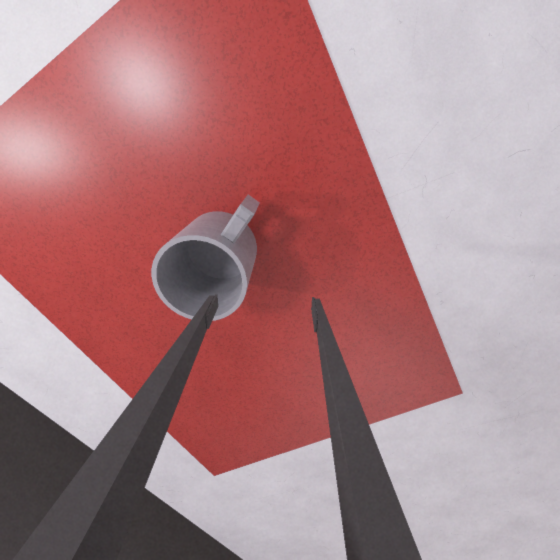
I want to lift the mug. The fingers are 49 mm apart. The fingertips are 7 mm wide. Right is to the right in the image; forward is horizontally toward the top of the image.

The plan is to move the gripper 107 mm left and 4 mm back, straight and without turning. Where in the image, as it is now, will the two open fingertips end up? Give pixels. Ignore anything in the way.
(22, 304) and (112, 307)

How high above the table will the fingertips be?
140 mm

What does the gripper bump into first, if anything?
Nothing

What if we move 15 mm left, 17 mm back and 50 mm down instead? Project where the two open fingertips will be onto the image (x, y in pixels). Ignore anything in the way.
(215, 286) and (284, 287)

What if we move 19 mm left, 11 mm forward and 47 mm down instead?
(202, 250) and (277, 252)
